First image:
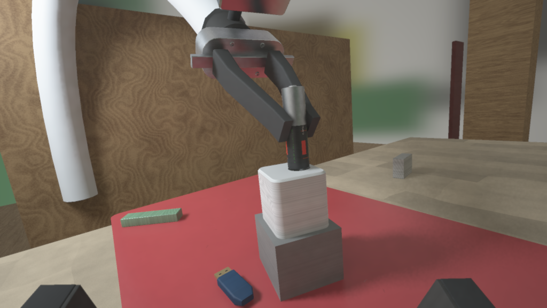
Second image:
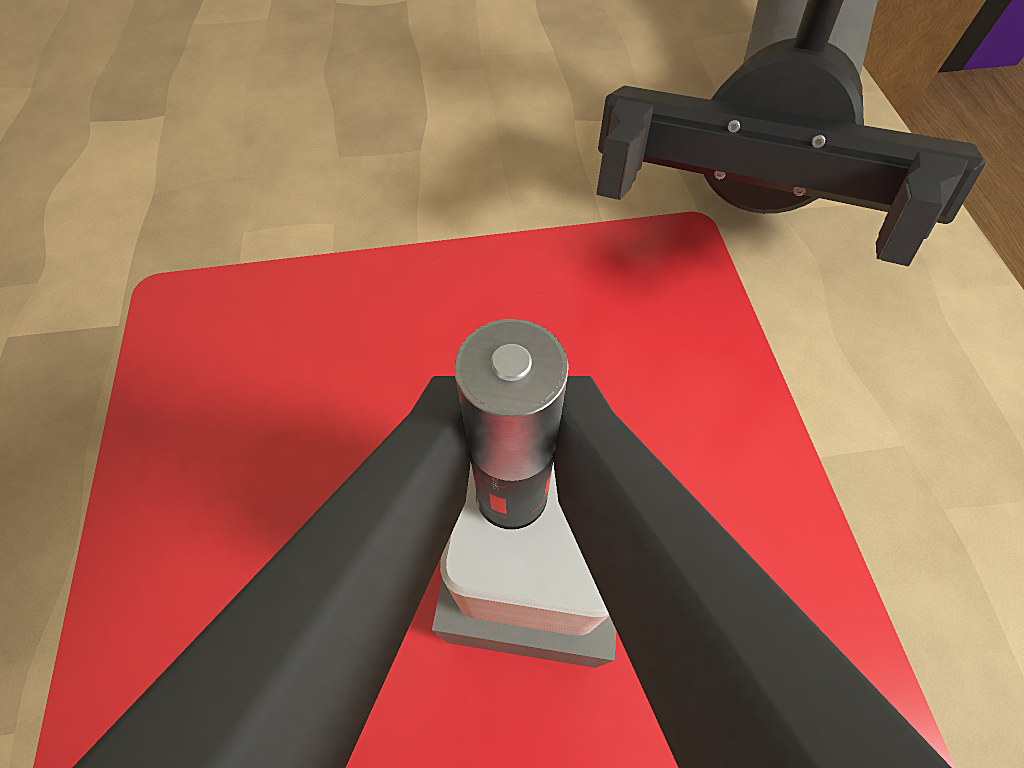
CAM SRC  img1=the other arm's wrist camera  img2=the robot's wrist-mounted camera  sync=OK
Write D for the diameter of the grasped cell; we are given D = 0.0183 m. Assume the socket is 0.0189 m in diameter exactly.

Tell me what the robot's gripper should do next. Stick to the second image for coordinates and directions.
It's lined up and straight, so slide it straight in.
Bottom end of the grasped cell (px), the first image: (298, 166)
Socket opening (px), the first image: (299, 168)
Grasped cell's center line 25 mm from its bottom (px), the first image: (296, 137)
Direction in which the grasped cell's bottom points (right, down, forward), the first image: [0.09, 0.98, 0.18]
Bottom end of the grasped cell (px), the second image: (512, 492)
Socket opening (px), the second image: (511, 493)
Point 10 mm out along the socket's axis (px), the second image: (511, 480)
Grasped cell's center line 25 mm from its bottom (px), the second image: (512, 456)
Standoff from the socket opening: 1 mm
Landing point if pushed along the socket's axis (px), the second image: (512, 493)
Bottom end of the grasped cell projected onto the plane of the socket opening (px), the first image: (298, 168)
